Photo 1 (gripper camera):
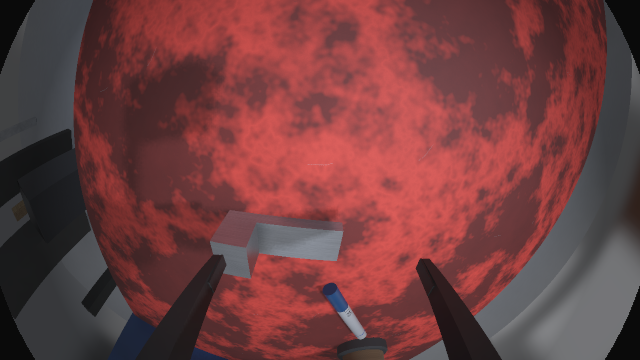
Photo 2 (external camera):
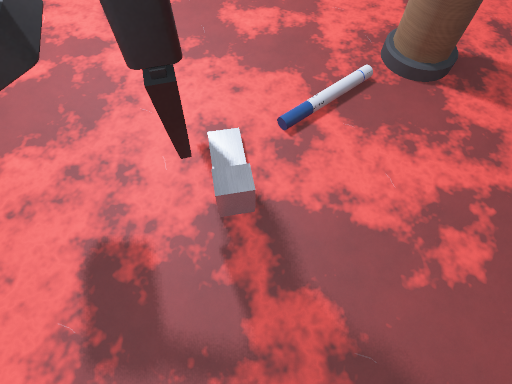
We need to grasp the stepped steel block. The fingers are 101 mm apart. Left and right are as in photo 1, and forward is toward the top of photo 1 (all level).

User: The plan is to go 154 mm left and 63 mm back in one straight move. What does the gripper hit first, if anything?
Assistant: Nothing
